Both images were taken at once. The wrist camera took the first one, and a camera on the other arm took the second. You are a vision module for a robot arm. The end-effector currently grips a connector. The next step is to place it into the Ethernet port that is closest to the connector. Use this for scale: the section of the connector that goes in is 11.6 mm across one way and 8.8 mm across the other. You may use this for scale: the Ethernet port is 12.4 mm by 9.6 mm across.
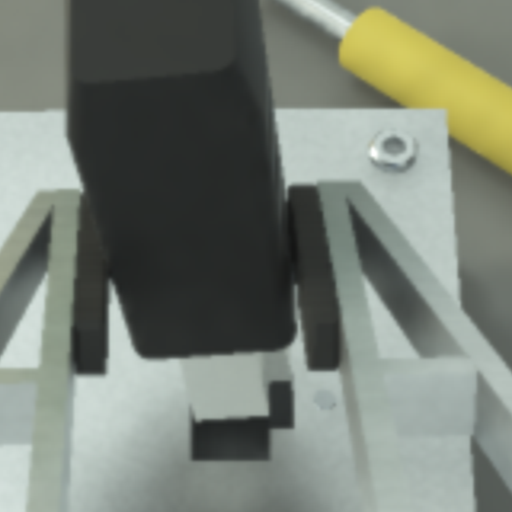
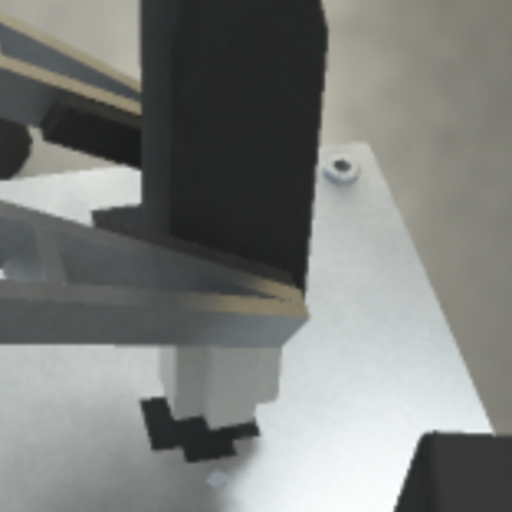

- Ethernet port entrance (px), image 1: (230, 399)
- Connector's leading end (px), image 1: (229, 360)
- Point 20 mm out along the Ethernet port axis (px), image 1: (230, 293)
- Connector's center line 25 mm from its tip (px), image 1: (199, 226)
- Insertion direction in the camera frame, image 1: [0.08, 0.52, 0.85]
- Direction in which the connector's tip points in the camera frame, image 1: [0.17, 0.49, 0.86]
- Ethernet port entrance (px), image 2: (199, 417)
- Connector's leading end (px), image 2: (218, 390)
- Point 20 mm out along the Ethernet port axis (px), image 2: (214, 298)
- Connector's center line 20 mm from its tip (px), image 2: (223, 253)
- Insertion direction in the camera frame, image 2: [-0.05, 0.53, 0.84]
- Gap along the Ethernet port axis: 4.5 mm
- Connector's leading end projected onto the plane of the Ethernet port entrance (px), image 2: (214, 415)
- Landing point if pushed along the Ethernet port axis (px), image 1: (229, 383)
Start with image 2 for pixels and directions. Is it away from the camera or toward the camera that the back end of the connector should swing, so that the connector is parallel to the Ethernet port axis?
Toward
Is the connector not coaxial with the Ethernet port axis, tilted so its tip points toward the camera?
Yes
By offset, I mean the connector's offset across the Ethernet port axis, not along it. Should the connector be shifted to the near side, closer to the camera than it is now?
Yes
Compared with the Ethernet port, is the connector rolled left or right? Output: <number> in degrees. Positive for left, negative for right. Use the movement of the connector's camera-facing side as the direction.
-2
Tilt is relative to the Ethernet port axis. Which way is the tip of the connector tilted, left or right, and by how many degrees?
Right, 4 degrees
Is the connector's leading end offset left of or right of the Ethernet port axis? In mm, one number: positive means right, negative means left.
1.6
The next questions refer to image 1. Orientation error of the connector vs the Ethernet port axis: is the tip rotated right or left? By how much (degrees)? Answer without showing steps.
6° right
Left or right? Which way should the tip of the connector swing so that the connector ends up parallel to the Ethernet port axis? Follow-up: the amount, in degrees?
6° left
